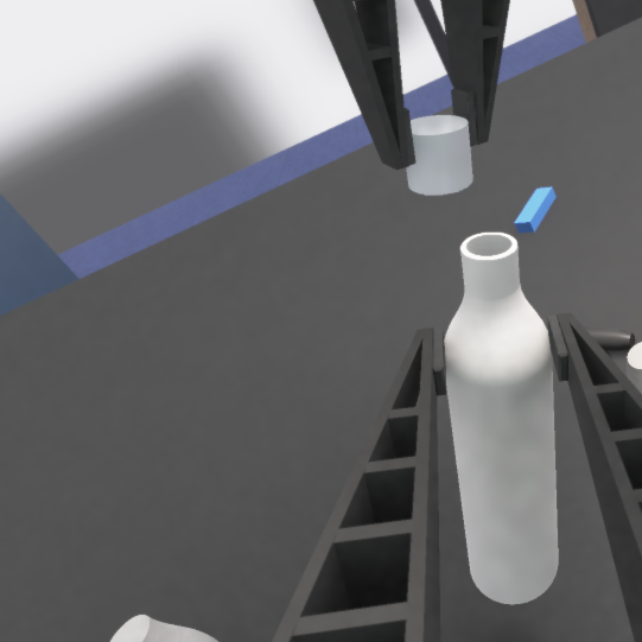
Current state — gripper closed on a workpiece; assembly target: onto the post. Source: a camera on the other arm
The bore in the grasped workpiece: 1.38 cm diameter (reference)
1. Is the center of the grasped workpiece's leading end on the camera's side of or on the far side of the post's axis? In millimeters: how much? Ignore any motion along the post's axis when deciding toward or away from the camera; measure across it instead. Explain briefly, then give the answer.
Leading end at [441, 182], post at [489, 244]
Gap along the axis ≈ 0.2 mm
Pushed straight on, it lands at [441, 183]
Its miss has a component of 64.9 px away from the camera
Scale that way ≈ 1.68 px/mm
Offset = 64.9 / 1.68 = 38.6 mm
Answer: 38.6 mm to the far side
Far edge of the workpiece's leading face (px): [440, 171]
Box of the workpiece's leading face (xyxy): [408, 171, 472, 195]
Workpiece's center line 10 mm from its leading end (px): [437, 148]
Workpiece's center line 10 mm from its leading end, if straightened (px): [437, 148]
